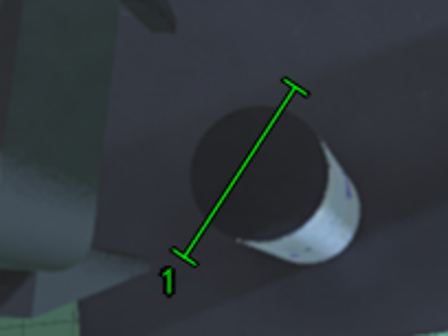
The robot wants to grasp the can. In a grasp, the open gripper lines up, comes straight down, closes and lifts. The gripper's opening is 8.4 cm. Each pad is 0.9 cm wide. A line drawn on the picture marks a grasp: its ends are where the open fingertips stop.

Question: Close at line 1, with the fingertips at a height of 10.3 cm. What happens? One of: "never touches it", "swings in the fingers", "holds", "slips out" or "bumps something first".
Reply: holds
